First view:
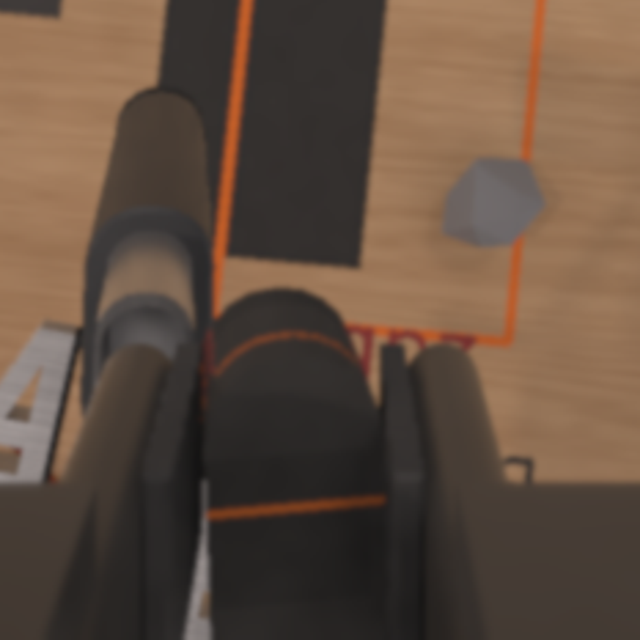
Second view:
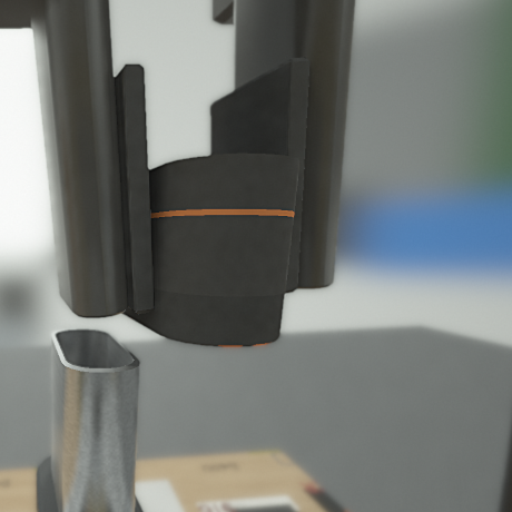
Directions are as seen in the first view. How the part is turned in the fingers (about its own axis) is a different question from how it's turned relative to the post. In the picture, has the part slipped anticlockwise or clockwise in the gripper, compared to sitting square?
anticlockwise
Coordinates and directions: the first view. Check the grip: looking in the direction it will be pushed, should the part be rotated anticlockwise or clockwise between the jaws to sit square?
It should be rotated clockwise between the jaws.
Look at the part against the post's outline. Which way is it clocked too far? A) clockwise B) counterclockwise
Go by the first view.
B
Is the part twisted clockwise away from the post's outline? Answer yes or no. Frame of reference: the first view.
No
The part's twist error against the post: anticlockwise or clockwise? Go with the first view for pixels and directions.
The twist error is anticlockwise.
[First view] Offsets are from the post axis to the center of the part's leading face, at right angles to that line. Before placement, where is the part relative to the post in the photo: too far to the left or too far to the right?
It's too far to the right.
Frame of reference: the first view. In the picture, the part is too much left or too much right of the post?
Too much right
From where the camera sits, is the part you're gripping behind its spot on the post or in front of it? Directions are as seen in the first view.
Behind
